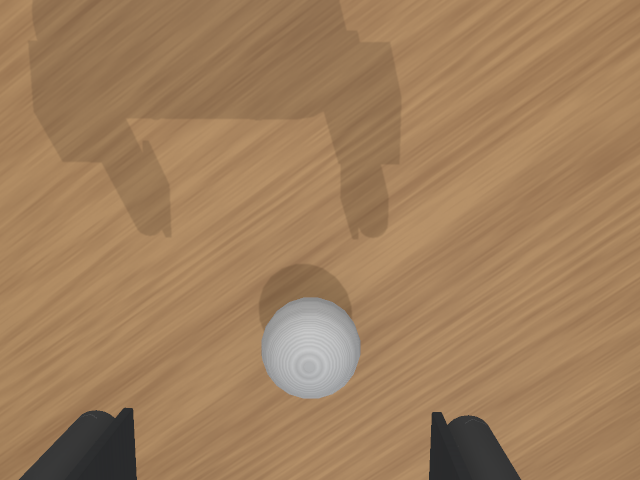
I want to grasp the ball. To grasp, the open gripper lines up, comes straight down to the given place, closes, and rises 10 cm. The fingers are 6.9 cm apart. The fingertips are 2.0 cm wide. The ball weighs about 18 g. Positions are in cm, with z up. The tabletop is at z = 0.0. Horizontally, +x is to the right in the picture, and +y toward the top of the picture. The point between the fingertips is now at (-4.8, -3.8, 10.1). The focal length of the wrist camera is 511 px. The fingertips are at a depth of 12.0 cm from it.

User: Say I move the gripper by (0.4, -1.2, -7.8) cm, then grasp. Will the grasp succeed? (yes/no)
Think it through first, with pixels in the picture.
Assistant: Open fingertips: (221, 364) and (399, 366)
Their height above the table: 2.3 cm
Way in: clear.
The fingers overlap it by 1.6 cm from their tips.
Width at the pads: 3.7 cm
Once gripped, the pads press on it about 10° from head-on.
Weight: about 18 g
Center of mass: (310, 347), 0.6 cm horizontally from the middle of where it's gripped
The pads can hold that.
Answer: yes
